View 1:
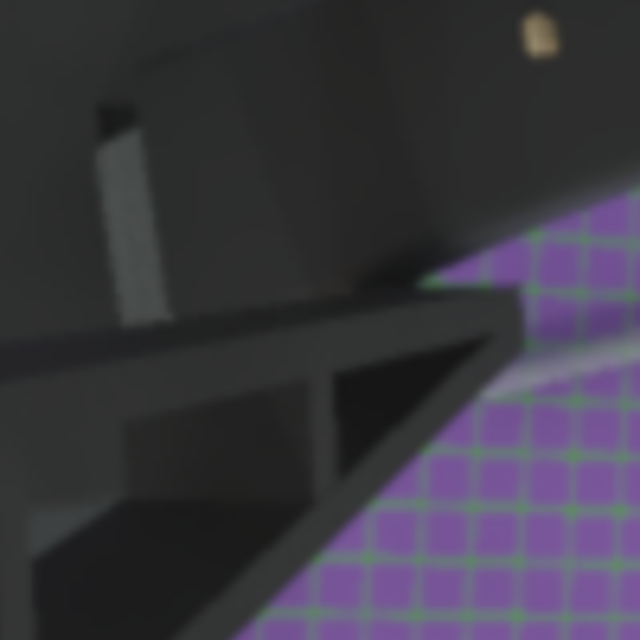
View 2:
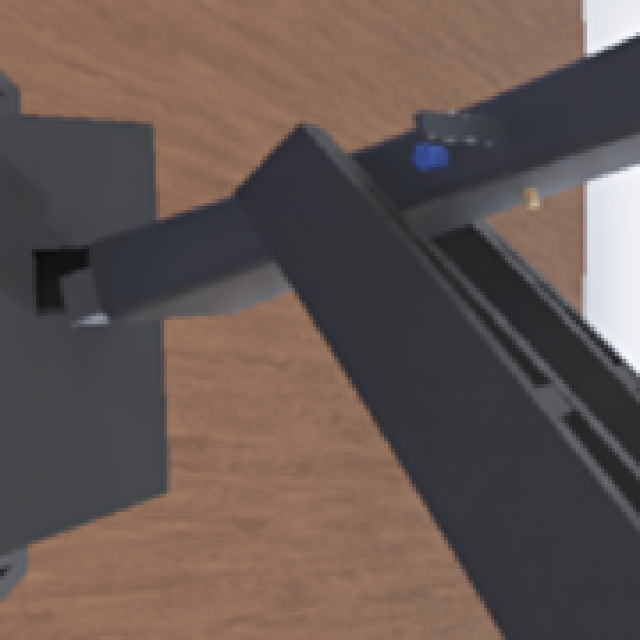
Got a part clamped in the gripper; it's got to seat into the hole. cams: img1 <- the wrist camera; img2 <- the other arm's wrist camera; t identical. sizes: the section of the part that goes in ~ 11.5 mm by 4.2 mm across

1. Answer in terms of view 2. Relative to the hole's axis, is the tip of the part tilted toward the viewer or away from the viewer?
Away
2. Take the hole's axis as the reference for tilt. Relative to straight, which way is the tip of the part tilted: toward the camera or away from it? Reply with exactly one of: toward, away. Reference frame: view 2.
away
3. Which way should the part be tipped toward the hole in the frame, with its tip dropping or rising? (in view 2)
rising
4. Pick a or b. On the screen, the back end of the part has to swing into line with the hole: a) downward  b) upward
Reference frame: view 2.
a
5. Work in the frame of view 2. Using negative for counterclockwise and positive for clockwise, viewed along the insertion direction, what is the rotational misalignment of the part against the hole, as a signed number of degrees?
+3°
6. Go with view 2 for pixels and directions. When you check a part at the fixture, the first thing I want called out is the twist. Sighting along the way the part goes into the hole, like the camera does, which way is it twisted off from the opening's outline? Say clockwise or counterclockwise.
clockwise
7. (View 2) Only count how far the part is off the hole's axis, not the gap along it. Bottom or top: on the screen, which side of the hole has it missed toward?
bottom
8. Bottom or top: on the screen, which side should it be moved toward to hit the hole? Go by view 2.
top
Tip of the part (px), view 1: [136, 241]
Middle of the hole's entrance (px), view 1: [151, 208]
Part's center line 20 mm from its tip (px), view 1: [325, 157]
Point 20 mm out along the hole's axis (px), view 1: [270, 210]
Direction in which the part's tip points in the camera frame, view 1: [-0.60, 0.30, 0.74]
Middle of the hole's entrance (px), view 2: [73, 279]
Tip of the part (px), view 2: [107, 300]
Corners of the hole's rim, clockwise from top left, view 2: [32, 249], [107, 244], [110, 306], [35, 317]
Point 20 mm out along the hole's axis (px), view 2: [278, 274]
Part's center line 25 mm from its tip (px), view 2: [327, 220]
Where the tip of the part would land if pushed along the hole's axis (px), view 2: [84, 300]
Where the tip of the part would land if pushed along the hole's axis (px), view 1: [124, 241]
